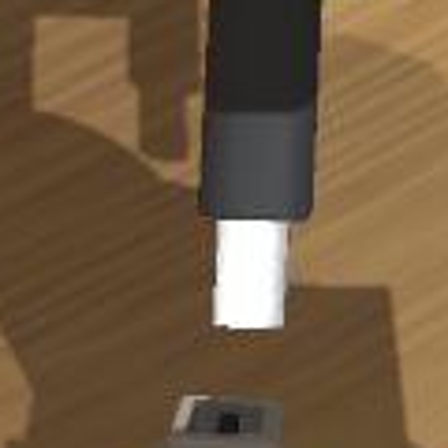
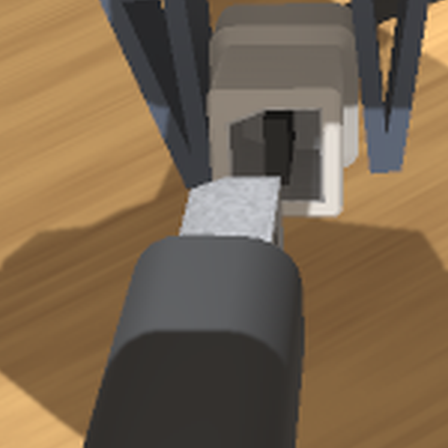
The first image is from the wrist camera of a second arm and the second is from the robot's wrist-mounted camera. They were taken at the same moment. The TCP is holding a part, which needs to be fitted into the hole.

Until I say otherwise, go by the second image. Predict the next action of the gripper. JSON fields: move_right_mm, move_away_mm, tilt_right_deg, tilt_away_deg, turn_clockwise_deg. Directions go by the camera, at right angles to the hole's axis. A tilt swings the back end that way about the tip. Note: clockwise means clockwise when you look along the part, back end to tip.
{"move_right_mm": 2.2, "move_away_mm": -0.7, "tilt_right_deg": 0, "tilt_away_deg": -8, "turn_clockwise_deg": 0}
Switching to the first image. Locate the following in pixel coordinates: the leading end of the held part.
(250, 321)
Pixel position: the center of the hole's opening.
(227, 418)
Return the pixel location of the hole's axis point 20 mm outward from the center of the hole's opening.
(230, 253)
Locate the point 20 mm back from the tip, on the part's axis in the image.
(259, 142)
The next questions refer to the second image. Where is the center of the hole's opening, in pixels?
(275, 156)
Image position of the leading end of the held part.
(238, 216)
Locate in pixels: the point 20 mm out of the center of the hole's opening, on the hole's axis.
(259, 260)
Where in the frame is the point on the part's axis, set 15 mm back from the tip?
(216, 333)
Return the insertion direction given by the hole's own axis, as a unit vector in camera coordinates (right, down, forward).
[0.00, -0.30, 0.95]
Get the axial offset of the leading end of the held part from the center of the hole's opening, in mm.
12.0
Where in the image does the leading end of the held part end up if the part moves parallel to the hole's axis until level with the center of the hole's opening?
(250, 158)
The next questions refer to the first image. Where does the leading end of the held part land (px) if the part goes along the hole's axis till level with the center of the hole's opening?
(248, 418)
